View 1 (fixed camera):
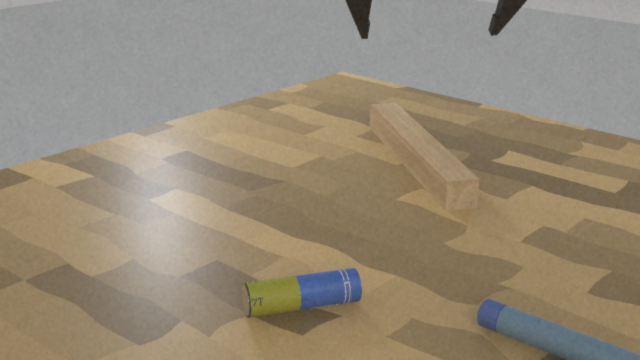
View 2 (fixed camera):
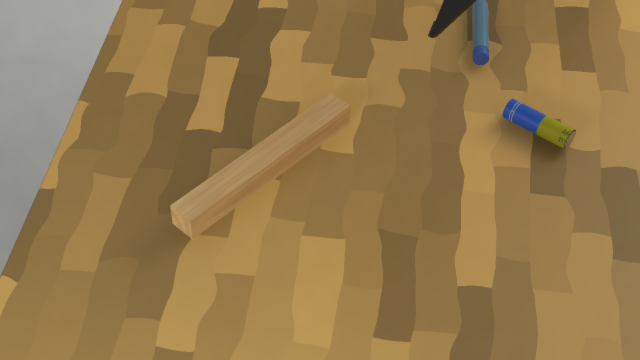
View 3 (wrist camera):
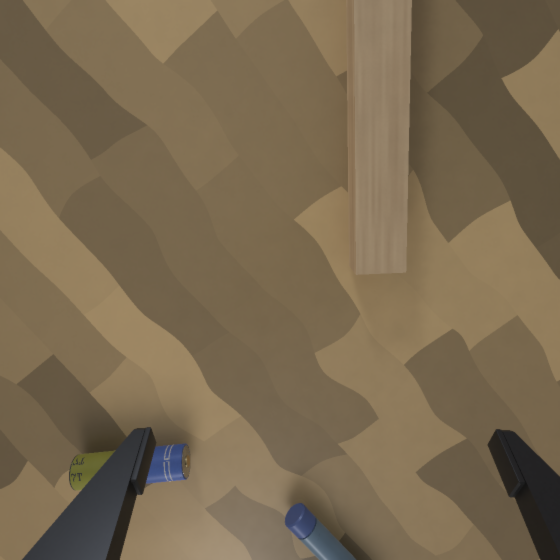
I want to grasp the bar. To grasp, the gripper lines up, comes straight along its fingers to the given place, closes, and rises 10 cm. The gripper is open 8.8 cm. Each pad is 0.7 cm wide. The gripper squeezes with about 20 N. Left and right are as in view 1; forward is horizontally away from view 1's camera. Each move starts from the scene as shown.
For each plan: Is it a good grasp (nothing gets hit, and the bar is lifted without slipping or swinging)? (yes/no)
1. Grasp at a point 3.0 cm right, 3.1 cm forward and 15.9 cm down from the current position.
no
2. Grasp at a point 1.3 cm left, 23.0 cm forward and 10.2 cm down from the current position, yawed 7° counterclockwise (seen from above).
no
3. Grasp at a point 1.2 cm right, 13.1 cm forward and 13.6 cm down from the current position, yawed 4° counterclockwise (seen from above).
yes
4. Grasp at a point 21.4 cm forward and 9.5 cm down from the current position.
no
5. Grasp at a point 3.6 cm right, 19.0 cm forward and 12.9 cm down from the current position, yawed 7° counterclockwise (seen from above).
no
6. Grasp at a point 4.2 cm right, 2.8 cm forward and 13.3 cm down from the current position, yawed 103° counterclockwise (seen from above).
no
